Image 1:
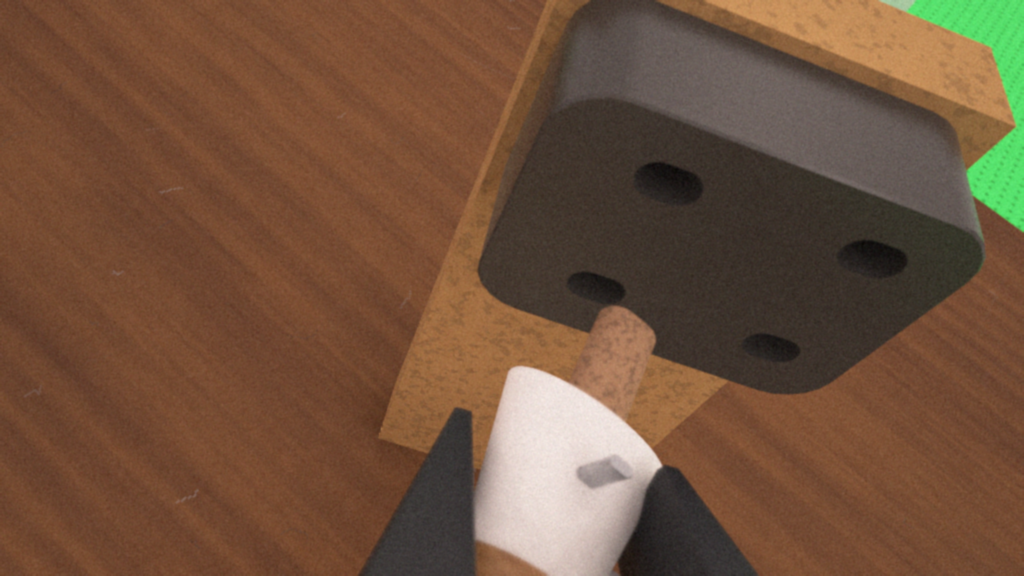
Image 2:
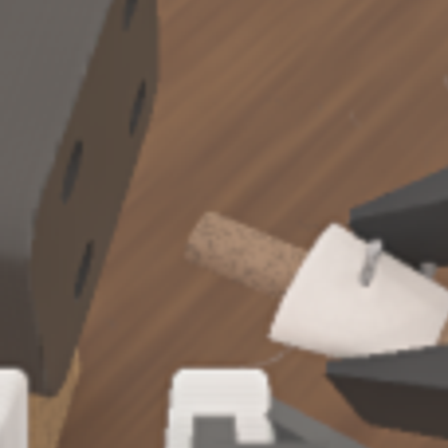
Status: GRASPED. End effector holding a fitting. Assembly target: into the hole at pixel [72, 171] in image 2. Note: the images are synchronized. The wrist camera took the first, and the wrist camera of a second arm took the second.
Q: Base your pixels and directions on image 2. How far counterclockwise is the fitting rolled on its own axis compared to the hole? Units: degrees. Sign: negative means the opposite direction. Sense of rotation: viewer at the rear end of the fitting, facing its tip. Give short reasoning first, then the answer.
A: Across its tip, its midline runs from [195, 249] to [199, 221]
Matched to the hole, that would run from [197, 245] to [197, 224]
So it's rolled about 16° clockwise
Final answer: -16
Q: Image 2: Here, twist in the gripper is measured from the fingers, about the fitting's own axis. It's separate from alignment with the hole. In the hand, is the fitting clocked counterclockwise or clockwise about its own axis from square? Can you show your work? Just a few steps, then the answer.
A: Across its tip, its midline runs from [195, 249] to [199, 221]
Square in the fingers, that would run from [197, 246] to [197, 224]
So it's rolled about 14° clockwise
Final answer: Clockwise
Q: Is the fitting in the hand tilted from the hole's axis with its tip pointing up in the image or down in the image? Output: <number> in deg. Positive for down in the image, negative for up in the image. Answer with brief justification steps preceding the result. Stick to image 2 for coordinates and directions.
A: Tip at [197, 235]
30 mm back along its center line: [377, 311]
If it were straight, that would be at [390, 274]
The difference has a component of 38.4 px down in the image
At about 6.67 px/mm, that's 38.4 / 6.67 = 5.8 mm
Its rear end leans asin(5.8 / 30) = 11° that way, so its tip points up in the image
Final answer: -11
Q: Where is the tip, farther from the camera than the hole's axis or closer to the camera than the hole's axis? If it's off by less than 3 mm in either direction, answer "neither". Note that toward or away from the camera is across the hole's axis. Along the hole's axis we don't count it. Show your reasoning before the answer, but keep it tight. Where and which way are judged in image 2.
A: Image 2: tip at [197, 235], hole at [72, 171]
Image 1: tip at [627, 326], hole at [668, 184]
Let g be the gap along the axis, d the offset away from image 2's camera, and s the offset downward in image 2
s ≈ 5.7 mm
In image 2 it looks 20.7 mm out along the axis: 0.98 g + 0.21 d = 20.7
In image 1 it looks 20.6 mm out along the axis: 0.69 g + 0.71 d + 0.12 s = 20.6
Solving: g = 19.1 mm, d = 9.5 mm
Final answer: Farther
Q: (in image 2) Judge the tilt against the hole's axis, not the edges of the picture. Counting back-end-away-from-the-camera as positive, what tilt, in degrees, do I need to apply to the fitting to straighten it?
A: 7 degrees
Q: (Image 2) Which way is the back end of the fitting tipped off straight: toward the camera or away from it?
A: The back end is tipped toward the camera.
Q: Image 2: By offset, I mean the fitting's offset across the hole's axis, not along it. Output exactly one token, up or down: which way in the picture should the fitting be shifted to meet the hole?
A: up
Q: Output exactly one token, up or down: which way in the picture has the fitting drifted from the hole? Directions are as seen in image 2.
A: down
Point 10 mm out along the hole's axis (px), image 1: [663, 234]
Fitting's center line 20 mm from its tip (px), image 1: [581, 439]
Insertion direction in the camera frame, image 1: [0.18, -0.77, 0.61]
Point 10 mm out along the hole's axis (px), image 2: [136, 184]
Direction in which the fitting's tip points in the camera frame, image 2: [-0.90, -0.37, 0.24]
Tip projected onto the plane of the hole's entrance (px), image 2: [77, 210]
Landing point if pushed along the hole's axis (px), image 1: [638, 229]
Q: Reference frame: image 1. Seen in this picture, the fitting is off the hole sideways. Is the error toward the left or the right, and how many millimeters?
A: Toward the left, 3.8 mm
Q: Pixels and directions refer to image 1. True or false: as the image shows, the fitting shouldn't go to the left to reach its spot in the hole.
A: True
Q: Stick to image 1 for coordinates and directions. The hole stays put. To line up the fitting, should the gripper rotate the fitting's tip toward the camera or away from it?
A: Rotate the tip 4° toward the camera.
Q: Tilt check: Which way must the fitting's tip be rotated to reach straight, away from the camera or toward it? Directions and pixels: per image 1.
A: The tip must be rotated 4° toward the camera.
